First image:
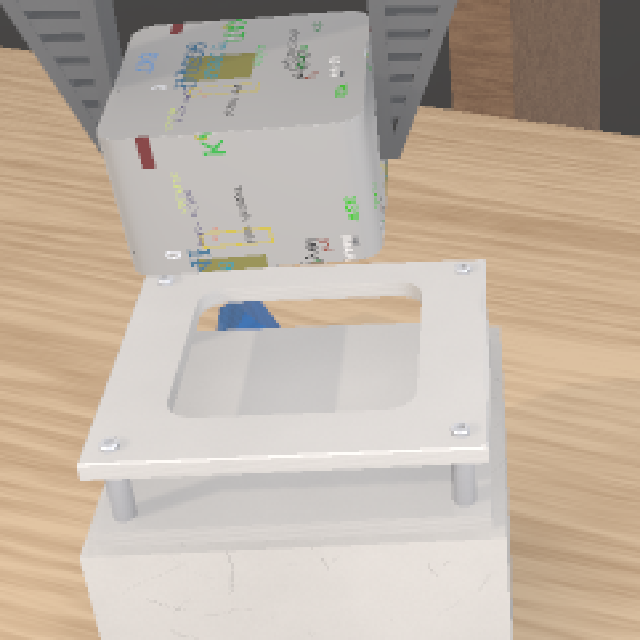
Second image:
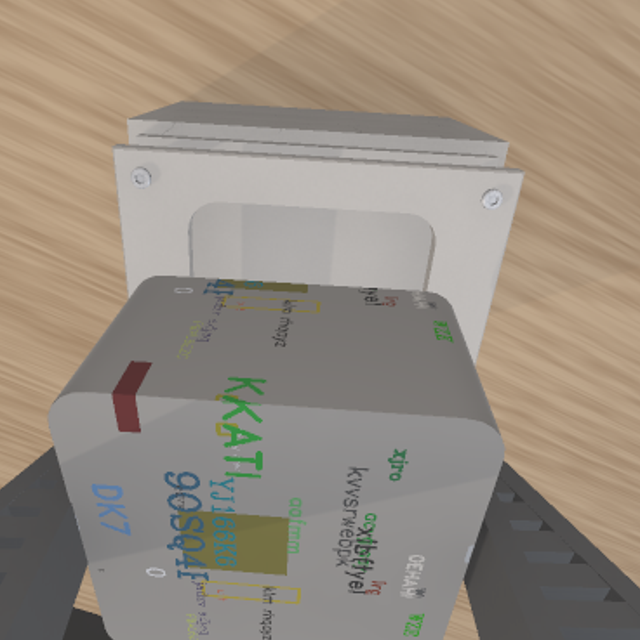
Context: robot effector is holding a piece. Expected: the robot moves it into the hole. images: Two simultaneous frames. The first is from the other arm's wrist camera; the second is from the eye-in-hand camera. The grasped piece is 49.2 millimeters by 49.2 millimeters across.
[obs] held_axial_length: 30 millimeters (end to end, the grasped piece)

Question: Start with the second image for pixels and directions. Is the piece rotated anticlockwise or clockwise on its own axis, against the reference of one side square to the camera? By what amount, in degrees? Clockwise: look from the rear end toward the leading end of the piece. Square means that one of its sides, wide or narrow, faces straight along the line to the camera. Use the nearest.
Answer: 4° anticlockwise

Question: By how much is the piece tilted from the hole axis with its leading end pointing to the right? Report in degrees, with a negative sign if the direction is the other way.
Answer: 2

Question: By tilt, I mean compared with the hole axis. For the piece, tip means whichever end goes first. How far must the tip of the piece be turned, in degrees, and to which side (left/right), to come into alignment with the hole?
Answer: 2 degrees, left

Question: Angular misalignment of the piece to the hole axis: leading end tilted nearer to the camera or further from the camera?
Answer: Nearer

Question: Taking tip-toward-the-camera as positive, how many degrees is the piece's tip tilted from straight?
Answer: 4 degrees

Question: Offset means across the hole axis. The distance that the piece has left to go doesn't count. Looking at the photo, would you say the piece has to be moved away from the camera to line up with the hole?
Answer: No

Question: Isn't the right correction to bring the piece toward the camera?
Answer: Yes

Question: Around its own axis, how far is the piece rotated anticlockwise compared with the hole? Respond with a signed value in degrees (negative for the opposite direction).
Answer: 1
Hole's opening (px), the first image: (301, 344)
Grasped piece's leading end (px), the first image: (268, 202)
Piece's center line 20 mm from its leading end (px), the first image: (250, 117)
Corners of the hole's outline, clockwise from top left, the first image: (201, 288), (423, 280), (415, 408), (162, 419)
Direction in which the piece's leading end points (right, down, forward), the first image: [0.04, 0.79, 0.61]
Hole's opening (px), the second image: (305, 323)
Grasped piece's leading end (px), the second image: (288, 414)
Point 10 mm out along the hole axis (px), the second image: (305, 343)
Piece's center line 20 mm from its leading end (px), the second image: (277, 499)
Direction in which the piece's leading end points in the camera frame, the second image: [0.07, -0.56, 0.82]
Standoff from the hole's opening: 36.4 mm
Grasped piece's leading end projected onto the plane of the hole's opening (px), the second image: (293, 326)
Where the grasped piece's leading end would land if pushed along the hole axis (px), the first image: (289, 347)

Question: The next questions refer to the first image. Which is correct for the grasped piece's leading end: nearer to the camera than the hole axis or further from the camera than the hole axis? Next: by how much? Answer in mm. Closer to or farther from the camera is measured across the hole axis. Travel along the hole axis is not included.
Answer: 0.3 mm nearer
